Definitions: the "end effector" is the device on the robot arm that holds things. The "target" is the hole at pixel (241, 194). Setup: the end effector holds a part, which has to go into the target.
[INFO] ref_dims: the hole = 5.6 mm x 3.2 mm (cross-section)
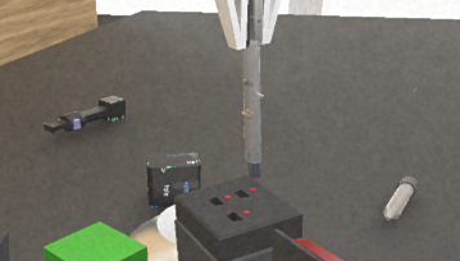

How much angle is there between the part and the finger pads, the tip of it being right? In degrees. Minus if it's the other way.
0.0
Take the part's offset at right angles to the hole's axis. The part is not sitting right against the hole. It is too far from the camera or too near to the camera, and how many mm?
Too far from the camera, by 7.3 mm.
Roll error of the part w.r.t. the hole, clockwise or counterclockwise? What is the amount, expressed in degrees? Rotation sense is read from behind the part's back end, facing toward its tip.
Hard to tell from this view: somewhere between 18.0° clockwise and 22.0° counterclockwise. I'd look again from closer, or from another side.
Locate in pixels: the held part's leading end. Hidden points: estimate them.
[253, 175]
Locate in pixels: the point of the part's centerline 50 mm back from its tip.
[250, 23]
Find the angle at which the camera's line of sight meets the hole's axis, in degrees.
61.5°
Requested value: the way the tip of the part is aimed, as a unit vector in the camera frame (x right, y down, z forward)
[0.13, 0.88, 0.46]
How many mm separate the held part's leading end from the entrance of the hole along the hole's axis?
2.9 mm
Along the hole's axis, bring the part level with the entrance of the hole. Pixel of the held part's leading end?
[253, 183]
